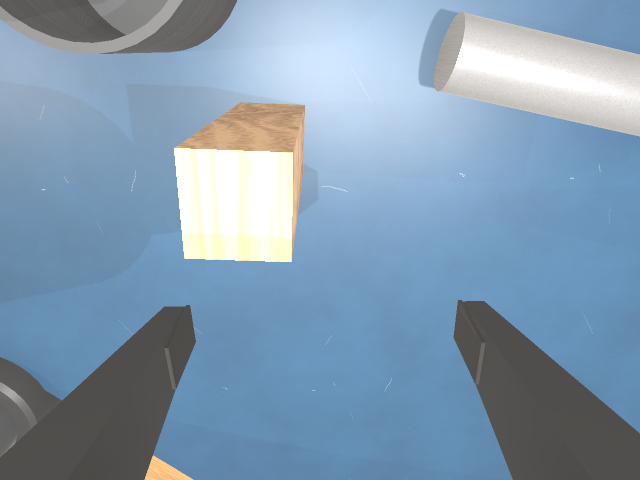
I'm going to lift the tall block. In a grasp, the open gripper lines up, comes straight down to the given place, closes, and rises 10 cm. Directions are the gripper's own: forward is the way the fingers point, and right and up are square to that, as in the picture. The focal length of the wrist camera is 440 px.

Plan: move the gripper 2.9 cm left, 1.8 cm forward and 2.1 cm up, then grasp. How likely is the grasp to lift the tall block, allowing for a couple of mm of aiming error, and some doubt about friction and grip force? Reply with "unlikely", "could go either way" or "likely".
unlikely

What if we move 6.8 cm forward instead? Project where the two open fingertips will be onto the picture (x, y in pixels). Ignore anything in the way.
(235, 231) and (409, 228)

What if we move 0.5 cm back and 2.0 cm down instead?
(198, 388) and (452, 384)
